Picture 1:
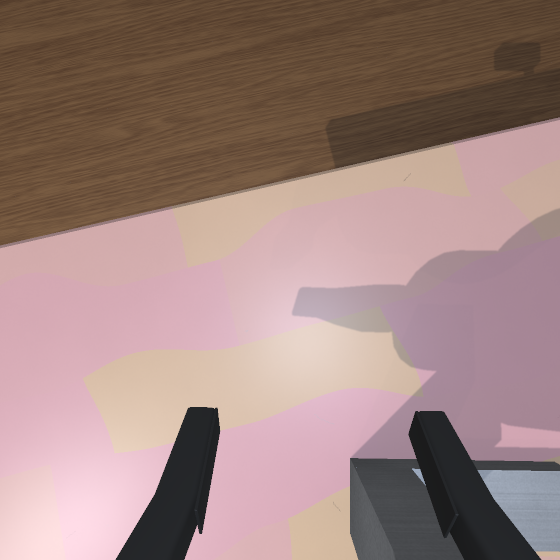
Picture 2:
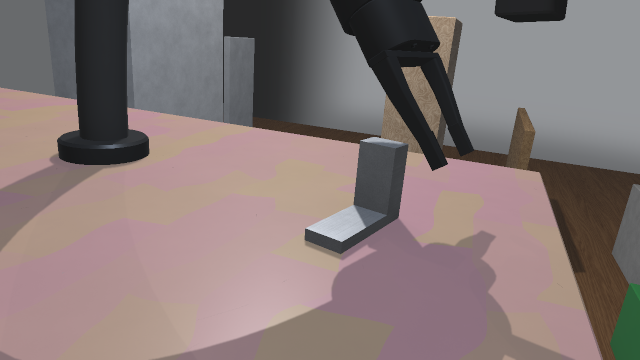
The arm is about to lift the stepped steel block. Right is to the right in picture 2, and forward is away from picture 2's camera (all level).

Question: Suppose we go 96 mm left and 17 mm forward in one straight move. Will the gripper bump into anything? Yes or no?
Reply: Yes
